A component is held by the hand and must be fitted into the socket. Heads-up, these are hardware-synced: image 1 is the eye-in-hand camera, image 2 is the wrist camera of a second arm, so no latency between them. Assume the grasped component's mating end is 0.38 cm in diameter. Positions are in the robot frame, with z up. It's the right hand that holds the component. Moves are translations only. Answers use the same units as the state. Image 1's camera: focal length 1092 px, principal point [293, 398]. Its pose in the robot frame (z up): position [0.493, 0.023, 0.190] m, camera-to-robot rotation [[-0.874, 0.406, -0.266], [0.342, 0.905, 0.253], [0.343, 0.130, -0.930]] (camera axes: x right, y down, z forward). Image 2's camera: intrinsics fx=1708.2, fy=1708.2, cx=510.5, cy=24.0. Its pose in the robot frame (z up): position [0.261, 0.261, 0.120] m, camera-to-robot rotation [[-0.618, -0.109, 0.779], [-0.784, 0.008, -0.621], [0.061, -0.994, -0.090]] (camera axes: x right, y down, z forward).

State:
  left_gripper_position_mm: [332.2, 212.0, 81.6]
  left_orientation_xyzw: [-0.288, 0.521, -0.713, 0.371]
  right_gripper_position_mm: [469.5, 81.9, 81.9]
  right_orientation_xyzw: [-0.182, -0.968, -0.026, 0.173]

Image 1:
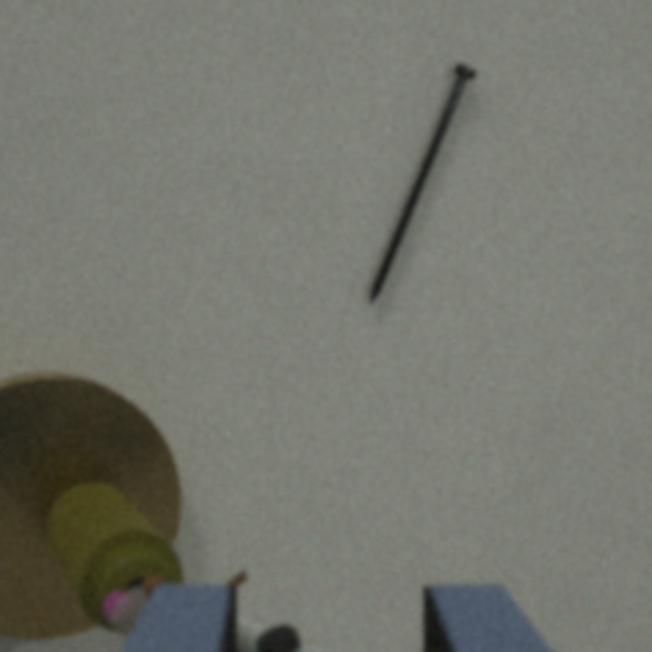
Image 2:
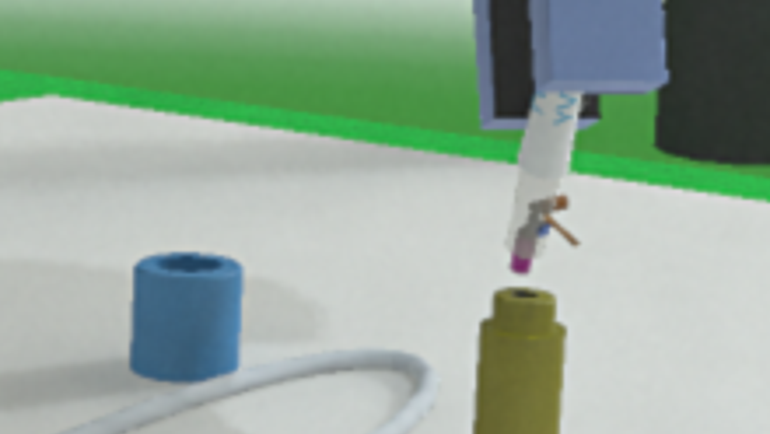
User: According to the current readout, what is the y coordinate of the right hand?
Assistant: 81.9 mm
